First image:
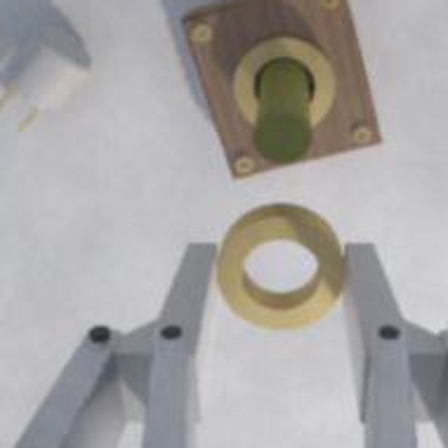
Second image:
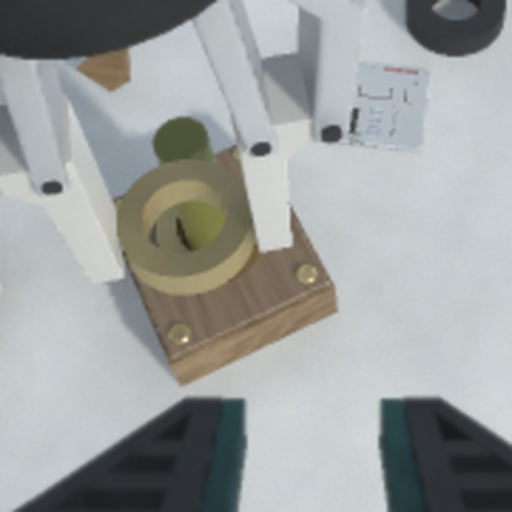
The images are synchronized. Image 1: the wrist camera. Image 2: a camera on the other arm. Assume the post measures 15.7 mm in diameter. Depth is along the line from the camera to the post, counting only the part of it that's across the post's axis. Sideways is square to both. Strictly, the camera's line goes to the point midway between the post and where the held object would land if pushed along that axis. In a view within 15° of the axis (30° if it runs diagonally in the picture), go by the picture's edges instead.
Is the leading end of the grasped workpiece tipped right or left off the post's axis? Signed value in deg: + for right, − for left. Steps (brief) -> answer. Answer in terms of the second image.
Leading end at [190, 235]
10 mm back along its center line: [183, 215]
If it were straight, that would be at [183, 217]
The difference has a component of 0.8 px right
At about 4.07 px/mm, that's 0.8 / 4.07 = 0.2 mm
Its back end leans asin(0.2 / 10) = 1° that way, so its leading end points left
=> -1

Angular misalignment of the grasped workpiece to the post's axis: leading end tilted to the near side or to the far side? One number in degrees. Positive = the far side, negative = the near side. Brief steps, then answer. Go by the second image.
Leading end at [190, 235]
10 mm back along its center line: [183, 215]
If it were straight, that would be at [183, 217]
The difference has a component of 1.7 px to the far side
At about 3.52 px/mm, that's 1.7 / 3.52 = 0.5 mm
Its back end leans asin(0.5 / 10) = 3° that way, so its leading end points to the near side
=> -3

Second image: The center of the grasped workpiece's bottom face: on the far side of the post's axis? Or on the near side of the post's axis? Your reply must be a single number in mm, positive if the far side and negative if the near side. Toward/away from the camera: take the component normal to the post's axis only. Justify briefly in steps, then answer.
The second image: leading end at [190, 235], post at [179, 138]
The first image: leading end at [280, 259], post at [282, 138]
Let g be the gap along the axis, d the offset away from the second image's camera, and s the offset to the right in the second image
s ≈ -5.8 mm
In the second image it looks -24.4 mm out along the axis: 0.55 g + 0.84 d + 0.02 s = -24.4
In the first image it looks 33.2 mm out along the axis: 0.33 g - 0.92 d - 0.19 s = 33.2
Solving: g = 5.9 mm, d = -32.8 mm
=> -32.8

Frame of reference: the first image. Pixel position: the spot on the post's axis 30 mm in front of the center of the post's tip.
[280, 182]

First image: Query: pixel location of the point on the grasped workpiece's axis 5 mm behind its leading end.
[280, 267]

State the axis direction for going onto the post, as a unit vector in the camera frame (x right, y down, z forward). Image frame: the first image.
[0.01, -0.52, 0.85]

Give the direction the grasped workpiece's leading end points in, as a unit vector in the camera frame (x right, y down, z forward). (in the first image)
[0.00, -0.48, 0.88]

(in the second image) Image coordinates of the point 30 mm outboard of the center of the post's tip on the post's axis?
[159, 76]

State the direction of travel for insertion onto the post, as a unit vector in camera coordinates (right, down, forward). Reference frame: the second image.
[0.06, 0.52, 0.85]

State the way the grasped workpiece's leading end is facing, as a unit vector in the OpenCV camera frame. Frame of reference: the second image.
[0.06, 0.56, 0.82]

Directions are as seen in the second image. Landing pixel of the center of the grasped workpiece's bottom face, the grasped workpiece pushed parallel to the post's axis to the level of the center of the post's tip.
[193, 244]

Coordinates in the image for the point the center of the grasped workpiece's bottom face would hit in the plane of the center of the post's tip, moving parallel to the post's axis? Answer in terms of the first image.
[281, 249]

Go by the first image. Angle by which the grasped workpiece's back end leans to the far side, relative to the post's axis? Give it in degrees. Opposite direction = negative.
-3
